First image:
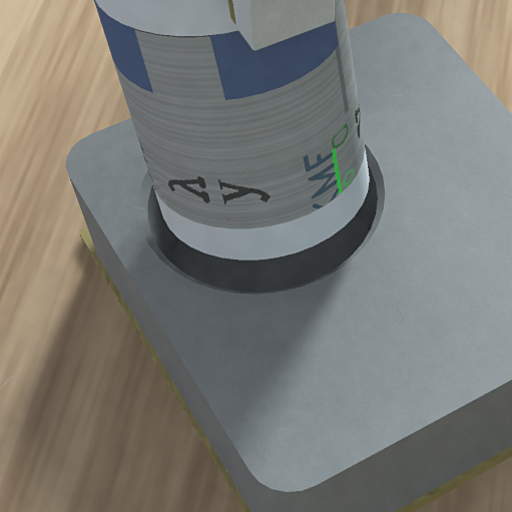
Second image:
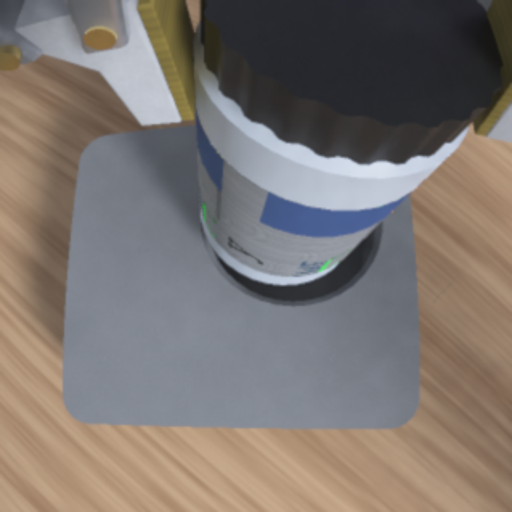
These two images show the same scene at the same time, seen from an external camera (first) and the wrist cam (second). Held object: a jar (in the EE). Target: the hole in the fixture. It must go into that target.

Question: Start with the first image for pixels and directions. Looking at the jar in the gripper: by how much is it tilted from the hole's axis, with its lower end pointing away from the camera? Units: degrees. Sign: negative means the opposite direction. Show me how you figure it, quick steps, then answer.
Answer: If it were straight, the jar would be seen about 41° from end-on
It's seen about 50° from end-on
Its upper end leans 50 - 41 = 9° away from the camera, so its lower end points toward the camera
Final answer: -9

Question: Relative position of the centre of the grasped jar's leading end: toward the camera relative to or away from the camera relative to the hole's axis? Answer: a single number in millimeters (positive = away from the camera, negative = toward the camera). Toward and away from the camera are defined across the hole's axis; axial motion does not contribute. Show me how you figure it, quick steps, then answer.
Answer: The first image: lower end at (266, 192), hole at (262, 195)
The second image: lower end at (279, 210), hole at (291, 216)
Let g be the gap along the axis, d the offset away from the first image's camera, and s the offset to the right in the first image
s ≈ 1.2 mm
In the first image it looks 0.5 mm out along the axis: 0.66 g + 0.75 d = 0.5
In the second image it looks -4.1 mm across the axis (right is positive): 0.96 d - 0.29 s = -4.1
Solving: g = 5.2 mm, d = -3.9 mm
Final answer: -3.9

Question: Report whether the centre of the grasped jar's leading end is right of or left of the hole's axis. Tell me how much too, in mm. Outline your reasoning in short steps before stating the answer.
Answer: Lower end at (266, 192), hole at (262, 195)
Gap along the axis ≈ 5.2 mm
Pushed straight in, it lands at (268, 205)
Its miss has a component of 4.5 px right
Scale that way ≈ 3.93 px/mm
Offset = 4.5 / 3.93 = 1.1 mm
Final answer: right, 1.1 mm

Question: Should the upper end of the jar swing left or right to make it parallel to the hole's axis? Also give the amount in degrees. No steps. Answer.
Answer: right, 3°
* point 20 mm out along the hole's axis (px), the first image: (253, 141)
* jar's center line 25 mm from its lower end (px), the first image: (248, 113)
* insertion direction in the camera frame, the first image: [-0.03, 0.55, 0.83]
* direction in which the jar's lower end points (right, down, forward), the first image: [0.04, 0.66, 0.75]
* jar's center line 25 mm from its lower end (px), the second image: (292, 177)
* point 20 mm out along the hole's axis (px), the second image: (292, 192)
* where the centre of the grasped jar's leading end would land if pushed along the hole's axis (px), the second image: (279, 215)
